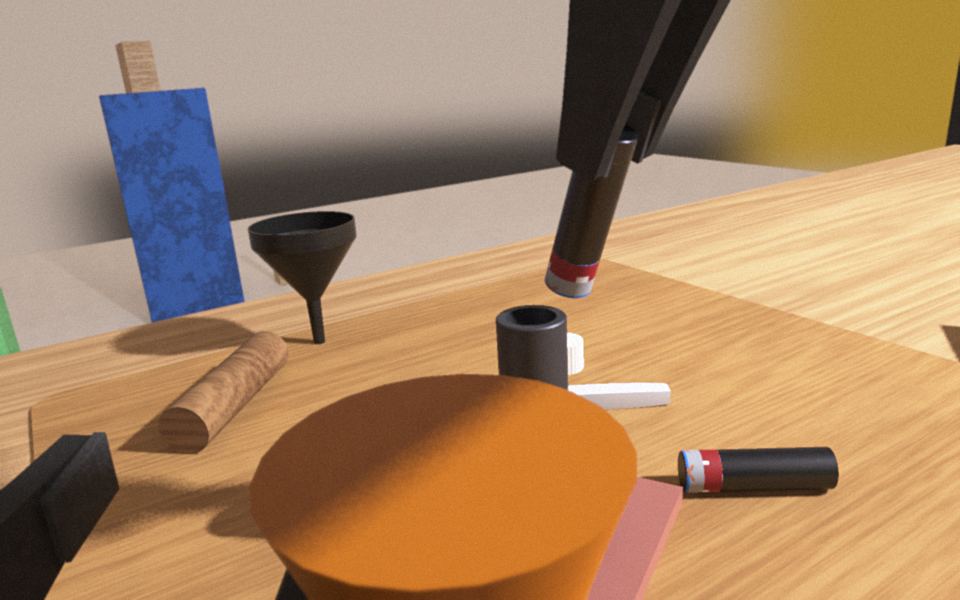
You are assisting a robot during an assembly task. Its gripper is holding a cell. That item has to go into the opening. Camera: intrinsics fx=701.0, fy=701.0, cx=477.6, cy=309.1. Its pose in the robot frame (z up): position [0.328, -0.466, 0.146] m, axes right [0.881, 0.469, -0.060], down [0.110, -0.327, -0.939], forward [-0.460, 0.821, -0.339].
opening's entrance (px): [531, 316]
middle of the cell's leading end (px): [567, 284]
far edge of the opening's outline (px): [531, 307]
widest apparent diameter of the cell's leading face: 48 px
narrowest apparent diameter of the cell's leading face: 26 px
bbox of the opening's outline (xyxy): [505, 307, 556, 325]
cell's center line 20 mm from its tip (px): [583, 228]
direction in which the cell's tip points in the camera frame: [-0.15, 0.78, 0.60]
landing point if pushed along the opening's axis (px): [567, 300]
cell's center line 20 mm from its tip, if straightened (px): [566, 219]
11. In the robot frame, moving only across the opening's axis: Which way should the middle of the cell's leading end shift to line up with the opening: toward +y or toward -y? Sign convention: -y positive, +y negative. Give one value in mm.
16.2
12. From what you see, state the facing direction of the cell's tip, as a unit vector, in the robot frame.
[-0.32, 0.17, -0.93]
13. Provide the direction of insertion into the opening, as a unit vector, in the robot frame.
[0.00, 0.00, -1.00]
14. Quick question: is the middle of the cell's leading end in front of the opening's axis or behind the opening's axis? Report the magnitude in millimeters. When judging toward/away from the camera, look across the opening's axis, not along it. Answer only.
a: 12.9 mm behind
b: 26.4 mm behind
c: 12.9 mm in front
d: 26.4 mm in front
a
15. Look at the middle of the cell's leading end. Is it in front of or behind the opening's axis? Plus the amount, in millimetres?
12.9 mm behind
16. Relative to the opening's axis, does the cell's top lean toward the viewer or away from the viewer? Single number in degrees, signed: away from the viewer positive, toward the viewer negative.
-17.0
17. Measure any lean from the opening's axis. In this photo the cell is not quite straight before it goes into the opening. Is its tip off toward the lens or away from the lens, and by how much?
Away from the lens, 17.0°
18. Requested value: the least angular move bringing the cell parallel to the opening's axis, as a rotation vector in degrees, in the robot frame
[-10, -19, 0]
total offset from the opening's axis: 16.9 mm
